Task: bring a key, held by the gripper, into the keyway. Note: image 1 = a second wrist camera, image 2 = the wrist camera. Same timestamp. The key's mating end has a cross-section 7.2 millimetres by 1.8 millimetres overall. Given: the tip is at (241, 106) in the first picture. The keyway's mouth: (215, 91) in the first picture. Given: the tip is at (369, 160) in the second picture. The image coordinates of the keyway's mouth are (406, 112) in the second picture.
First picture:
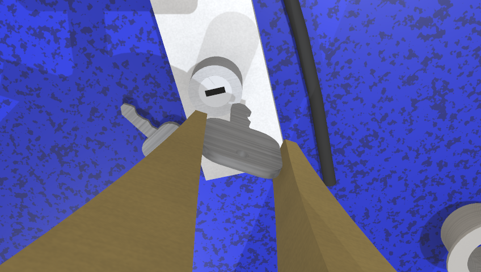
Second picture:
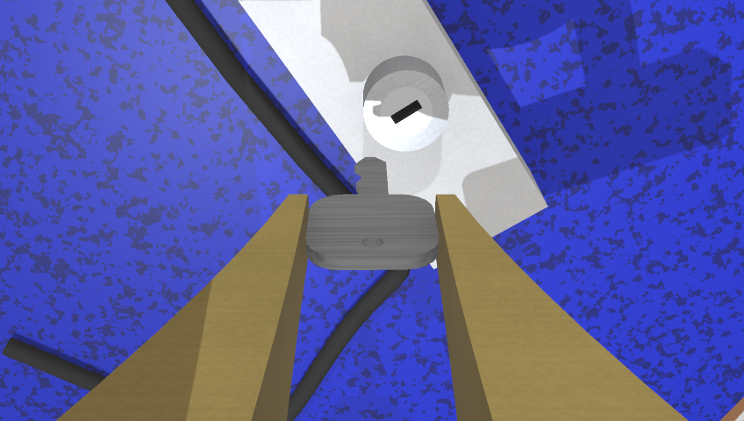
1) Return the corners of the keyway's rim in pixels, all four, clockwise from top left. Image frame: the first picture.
(204, 90), (224, 86), (225, 92), (206, 96)

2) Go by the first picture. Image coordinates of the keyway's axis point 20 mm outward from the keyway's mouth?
(212, 110)

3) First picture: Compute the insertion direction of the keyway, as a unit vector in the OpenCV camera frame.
[0.01, -0.42, 0.91]

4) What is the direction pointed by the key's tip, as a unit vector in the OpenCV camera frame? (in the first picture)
[0.01, -0.42, 0.91]

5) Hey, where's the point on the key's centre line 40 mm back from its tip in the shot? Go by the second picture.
(372, 248)

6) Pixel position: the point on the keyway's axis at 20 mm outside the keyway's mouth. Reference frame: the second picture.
(411, 142)

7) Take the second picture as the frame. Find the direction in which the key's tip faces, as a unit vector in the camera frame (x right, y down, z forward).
[-0.01, -0.46, 0.89]

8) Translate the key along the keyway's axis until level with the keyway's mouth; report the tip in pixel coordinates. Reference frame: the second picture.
(369, 130)

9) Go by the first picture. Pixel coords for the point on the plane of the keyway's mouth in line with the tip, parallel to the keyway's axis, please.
(241, 88)

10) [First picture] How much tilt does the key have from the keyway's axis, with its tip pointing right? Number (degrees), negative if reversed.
0

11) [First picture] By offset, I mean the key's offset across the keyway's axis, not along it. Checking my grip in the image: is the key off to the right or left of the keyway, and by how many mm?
Right, 10.3 mm

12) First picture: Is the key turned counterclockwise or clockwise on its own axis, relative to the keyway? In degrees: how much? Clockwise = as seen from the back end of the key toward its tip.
Clockwise, 33 degrees

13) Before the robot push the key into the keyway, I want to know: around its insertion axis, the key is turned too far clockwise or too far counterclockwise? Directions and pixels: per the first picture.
Too far clockwise

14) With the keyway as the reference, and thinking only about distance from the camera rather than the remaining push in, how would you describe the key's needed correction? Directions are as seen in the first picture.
Further from the camera

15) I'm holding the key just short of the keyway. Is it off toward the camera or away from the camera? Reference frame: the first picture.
It's off toward the camera.
